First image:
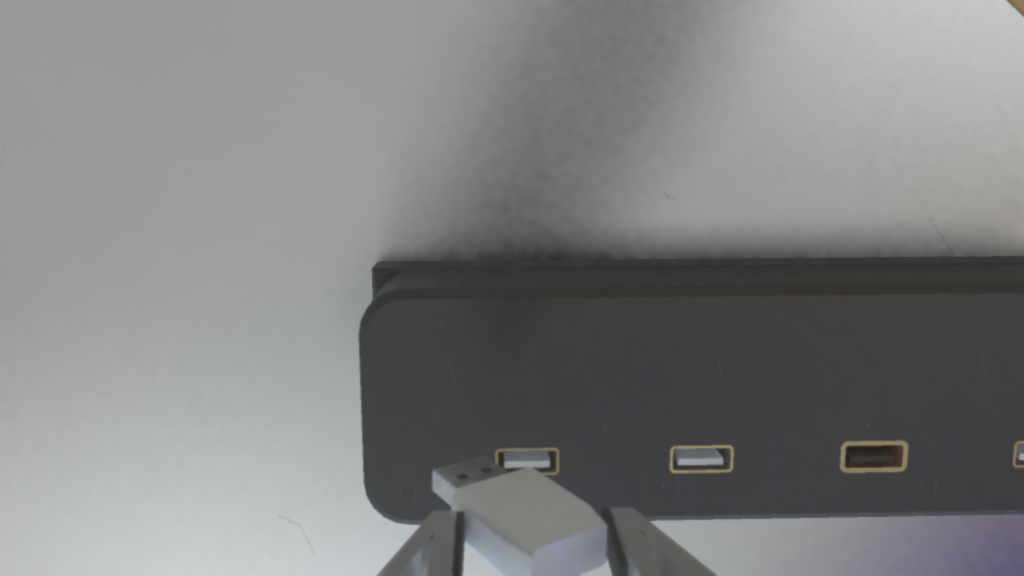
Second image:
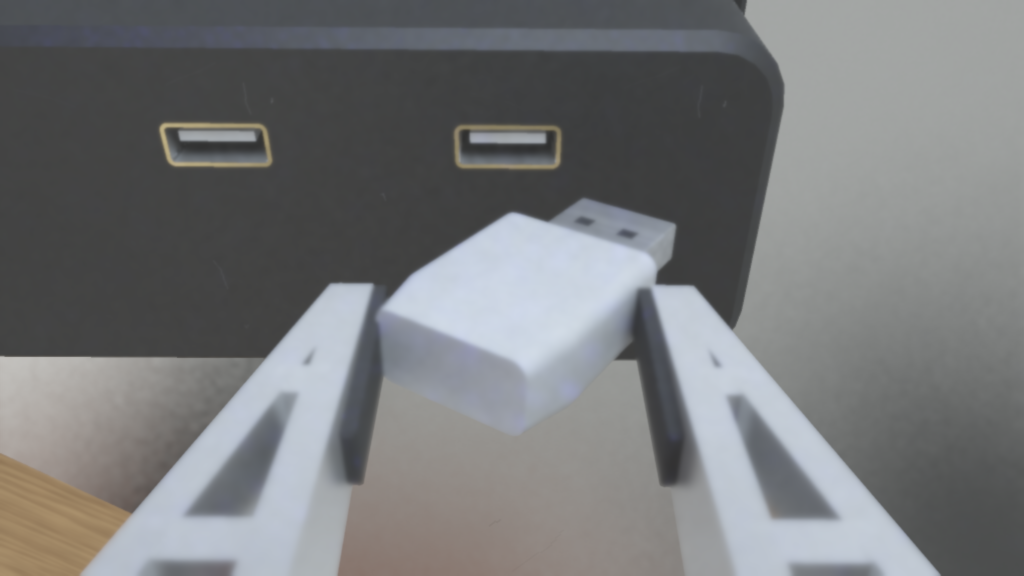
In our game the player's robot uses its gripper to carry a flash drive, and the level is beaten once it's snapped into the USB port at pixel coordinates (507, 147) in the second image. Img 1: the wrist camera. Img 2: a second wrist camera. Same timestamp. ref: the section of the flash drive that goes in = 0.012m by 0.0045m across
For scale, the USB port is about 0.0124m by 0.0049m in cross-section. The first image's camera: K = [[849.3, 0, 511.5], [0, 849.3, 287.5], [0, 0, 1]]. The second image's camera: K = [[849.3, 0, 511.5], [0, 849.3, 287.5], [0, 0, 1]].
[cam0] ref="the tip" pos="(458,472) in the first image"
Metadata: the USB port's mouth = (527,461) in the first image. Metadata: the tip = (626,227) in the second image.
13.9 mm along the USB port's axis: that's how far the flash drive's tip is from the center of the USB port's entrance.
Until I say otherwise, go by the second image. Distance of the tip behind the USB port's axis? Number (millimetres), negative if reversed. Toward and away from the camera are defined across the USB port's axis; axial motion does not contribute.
5.2

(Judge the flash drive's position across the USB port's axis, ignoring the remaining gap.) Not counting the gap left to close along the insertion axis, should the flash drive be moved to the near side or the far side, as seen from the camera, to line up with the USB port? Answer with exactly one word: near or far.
near

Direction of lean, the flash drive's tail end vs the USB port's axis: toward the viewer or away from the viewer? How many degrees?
10.9° toward

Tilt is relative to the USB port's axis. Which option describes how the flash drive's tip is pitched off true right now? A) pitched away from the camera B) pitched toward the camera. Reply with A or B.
A

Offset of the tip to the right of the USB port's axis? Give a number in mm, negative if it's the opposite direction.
13.3
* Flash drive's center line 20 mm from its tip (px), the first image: (518,517)
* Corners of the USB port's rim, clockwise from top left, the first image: (497,451), (556,450), (556,472), (497,473)
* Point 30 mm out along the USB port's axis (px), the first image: (535,524)
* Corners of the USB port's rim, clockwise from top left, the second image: (458,128), (557,129), (555,164), (459,164)
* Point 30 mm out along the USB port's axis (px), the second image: (506,282)
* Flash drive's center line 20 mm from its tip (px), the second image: (537,299)
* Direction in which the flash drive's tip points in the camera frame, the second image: [0.54, -0.41, 0.74]
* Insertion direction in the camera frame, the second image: [0.00, -0.58, 0.81]
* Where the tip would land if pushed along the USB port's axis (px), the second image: (614,171)
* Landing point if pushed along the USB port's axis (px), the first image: (461,447)
